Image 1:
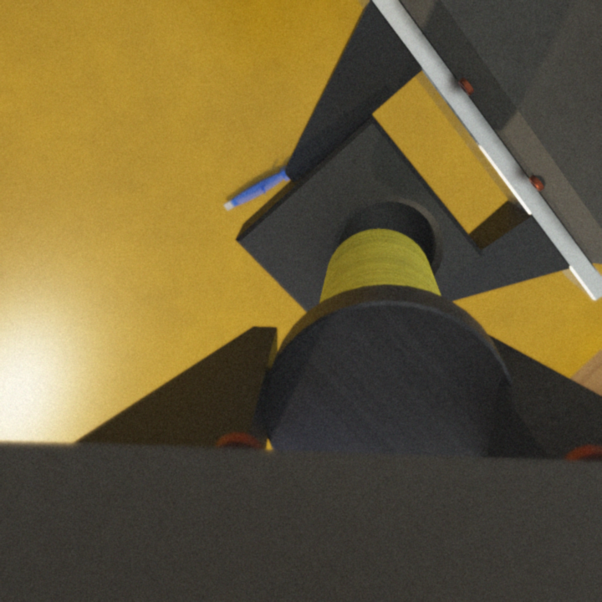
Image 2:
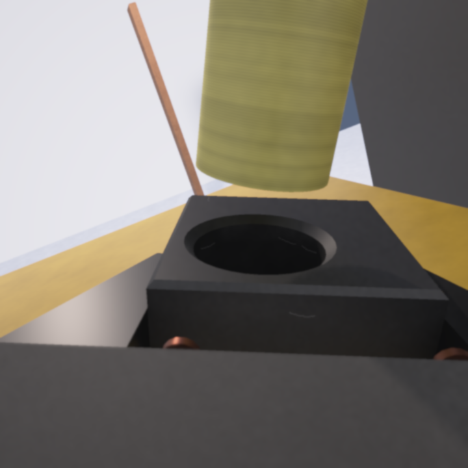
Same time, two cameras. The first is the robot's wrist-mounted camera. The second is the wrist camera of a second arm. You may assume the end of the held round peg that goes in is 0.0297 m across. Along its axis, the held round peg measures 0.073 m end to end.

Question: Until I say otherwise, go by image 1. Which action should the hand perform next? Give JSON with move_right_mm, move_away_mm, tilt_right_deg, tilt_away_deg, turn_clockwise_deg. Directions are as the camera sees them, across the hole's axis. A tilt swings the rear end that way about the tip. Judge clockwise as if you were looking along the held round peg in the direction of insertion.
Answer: {"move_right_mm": 4.7, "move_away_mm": -2.4, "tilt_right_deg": 2, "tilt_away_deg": 5, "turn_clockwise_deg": 0}
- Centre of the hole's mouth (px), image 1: (387, 251)
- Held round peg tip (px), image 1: (378, 280)
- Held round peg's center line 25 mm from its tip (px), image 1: (379, 311)
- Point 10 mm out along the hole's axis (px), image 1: (391, 262)
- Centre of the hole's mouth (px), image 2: (259, 239)
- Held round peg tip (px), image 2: (261, 171)
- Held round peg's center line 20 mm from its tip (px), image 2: (276, 76)
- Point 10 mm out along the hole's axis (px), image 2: (261, 197)
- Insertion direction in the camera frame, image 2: [-0.02, 0.92, 0.39]
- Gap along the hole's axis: 14 mm
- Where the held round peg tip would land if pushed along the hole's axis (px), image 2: (259, 230)
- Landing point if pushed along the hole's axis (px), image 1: (374, 262)
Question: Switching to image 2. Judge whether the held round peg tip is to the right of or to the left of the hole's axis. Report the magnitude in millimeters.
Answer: 0 mm
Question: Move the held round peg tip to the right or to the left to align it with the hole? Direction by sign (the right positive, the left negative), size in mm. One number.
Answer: 0
